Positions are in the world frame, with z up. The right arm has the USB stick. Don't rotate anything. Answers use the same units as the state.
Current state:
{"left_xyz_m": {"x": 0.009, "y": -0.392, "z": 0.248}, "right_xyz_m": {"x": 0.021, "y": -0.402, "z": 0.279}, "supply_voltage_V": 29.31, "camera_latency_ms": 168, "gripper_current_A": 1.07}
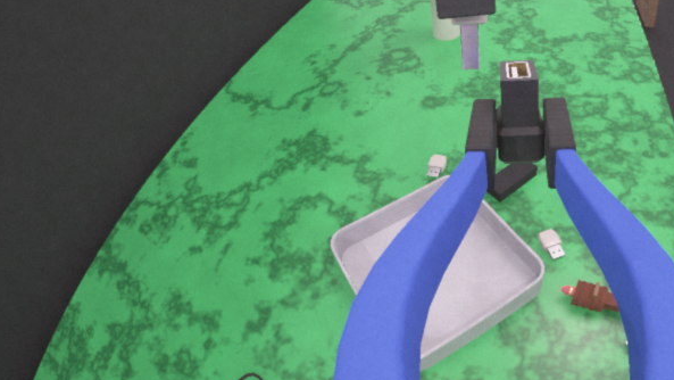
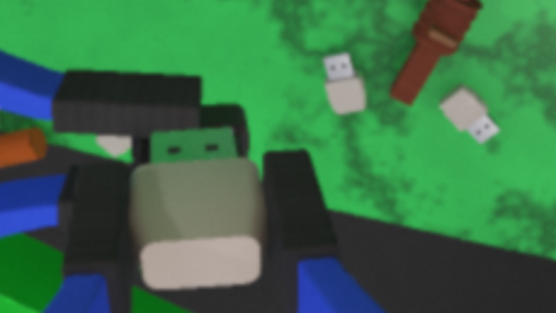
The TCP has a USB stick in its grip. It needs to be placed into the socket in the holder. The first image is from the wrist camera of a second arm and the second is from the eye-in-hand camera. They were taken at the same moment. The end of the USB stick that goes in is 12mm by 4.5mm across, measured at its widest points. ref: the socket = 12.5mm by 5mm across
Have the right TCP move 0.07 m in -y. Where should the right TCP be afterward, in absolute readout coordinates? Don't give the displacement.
{"x": 0.021, "y": -0.472, "z": 0.279}
